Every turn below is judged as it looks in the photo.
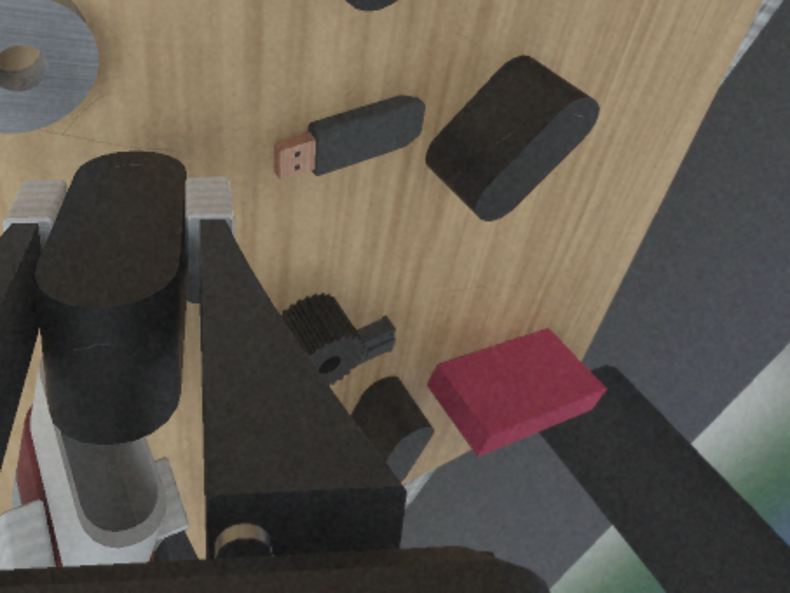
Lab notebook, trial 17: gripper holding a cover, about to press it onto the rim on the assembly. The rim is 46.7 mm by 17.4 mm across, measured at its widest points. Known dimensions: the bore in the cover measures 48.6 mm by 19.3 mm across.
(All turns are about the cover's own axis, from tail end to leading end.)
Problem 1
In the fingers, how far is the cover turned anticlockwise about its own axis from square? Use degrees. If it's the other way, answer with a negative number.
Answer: -2
